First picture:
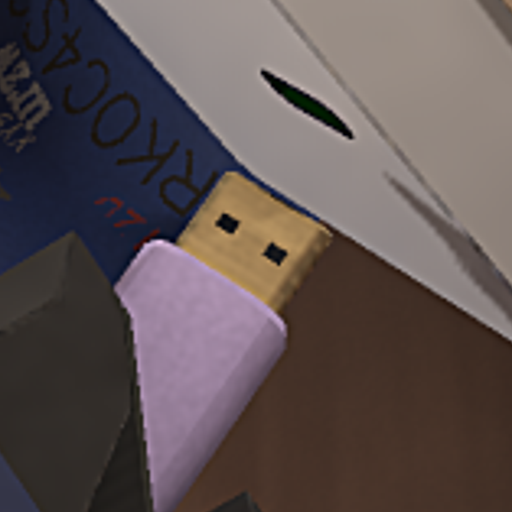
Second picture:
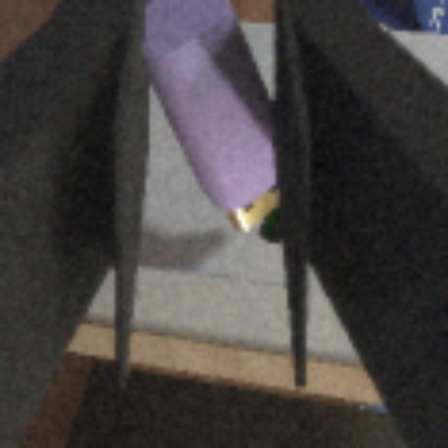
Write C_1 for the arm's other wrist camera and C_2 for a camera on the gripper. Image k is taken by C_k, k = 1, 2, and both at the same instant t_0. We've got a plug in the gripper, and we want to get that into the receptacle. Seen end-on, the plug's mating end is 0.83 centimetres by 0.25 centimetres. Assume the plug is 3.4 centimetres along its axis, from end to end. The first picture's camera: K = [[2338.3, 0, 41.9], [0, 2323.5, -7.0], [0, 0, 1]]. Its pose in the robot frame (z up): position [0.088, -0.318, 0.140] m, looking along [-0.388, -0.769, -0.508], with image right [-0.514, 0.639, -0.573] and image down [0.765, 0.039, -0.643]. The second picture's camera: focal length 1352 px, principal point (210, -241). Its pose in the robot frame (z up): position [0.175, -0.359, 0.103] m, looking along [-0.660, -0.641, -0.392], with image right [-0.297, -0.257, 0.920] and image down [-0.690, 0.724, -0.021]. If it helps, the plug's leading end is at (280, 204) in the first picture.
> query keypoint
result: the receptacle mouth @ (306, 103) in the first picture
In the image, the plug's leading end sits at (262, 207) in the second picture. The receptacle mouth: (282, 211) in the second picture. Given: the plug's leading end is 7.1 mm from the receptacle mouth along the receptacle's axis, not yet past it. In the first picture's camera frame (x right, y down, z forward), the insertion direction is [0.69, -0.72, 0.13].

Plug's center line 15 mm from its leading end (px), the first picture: (149, 390)
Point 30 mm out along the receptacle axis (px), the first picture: (3, 427)
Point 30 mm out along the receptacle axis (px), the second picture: (235, 18)
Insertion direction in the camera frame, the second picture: [0.20, 0.88, 0.43]
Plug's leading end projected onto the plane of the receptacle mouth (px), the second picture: (273, 251)
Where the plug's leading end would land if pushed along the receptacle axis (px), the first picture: (352, 125)
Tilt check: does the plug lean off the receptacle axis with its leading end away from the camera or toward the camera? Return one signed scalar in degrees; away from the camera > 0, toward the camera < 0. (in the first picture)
7
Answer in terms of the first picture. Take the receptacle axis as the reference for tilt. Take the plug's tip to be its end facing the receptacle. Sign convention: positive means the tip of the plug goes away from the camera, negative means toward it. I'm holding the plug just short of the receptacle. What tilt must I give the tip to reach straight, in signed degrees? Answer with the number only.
-7
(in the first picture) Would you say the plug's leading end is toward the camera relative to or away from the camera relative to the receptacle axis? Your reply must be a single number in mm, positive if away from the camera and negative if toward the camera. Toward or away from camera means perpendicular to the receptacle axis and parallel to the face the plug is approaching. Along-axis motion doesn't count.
-5
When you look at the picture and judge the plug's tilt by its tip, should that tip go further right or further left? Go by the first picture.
The tip should go further right.
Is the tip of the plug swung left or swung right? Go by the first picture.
It's swung left.
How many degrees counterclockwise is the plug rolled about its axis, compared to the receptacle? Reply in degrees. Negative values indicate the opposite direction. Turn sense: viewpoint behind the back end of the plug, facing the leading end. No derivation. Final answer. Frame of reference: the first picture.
-39
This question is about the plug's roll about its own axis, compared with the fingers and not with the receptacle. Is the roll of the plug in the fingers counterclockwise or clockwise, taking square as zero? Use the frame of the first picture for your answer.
Counterclockwise
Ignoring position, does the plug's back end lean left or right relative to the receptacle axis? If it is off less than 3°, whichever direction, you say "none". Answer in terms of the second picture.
Left
